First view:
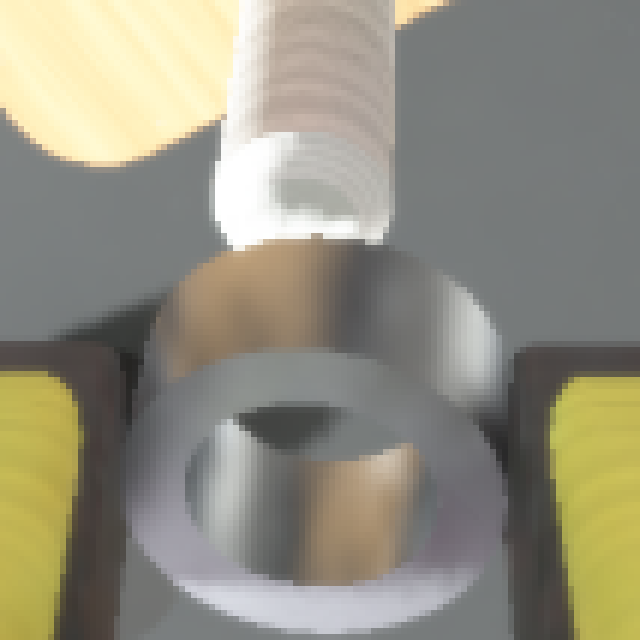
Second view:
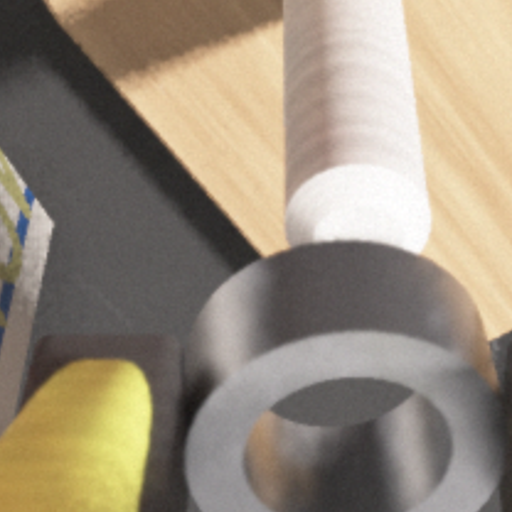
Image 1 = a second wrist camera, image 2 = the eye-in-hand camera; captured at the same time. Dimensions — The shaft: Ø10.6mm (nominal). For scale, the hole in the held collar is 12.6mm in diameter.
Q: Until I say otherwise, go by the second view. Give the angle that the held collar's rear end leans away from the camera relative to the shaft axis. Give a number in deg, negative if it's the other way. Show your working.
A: If it were straight, the held collar would be seen about 42° from end-on
It's seen about 42° from end-on
Its rear end leans 42 - 42 = 0°
Final answer: 0
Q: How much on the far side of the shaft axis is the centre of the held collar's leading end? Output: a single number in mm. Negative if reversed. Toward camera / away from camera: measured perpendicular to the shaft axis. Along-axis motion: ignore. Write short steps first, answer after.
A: The second view: leading end at [336, 355], shaft at [358, 241]
The first view: leading end at [326, 374], shaft at [301, 224]
Let g be the gap along the axis, d the offset away from the second view's camera, and s the offset to the right in the second view
s ≈ -1.9 mm
In the second view it looks 7.1 mm out along the axis: 0.62 g + 0.79 d + 0.01 s = 7.1
In the first view it looks 7.8 mm out along the axis: 0.62 g - 0.78 d + 0.09 s = 7.8
Solving: g = 12.2 mm, d = -0.5 mm
Final answer: -0.5
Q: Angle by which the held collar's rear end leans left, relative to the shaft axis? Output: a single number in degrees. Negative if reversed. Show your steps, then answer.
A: Leading end at [336, 355]
10 mm back along its center line: [350, 470]
If it were straight, that would be at [341, 471]
The difference has a component of 8.4 px right
At about 17.02 px/mm, that's 8.4 / 17.02 = 0.5 mm
Its rear end leans asin(0.5 / 10) = 3° that way, so its leading end points left
Final answer: -3
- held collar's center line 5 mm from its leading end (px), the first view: [318, 442]
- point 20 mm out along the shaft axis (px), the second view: [372, 448]
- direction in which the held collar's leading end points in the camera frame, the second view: [-0.10, -0.50, 0.86]
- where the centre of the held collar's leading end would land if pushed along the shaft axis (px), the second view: [331, 237]
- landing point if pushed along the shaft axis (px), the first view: [334, 230]
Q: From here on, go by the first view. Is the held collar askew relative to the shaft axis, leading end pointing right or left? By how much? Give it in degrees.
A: 3 degrees right
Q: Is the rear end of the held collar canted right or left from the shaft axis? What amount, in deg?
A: 3 degrees left
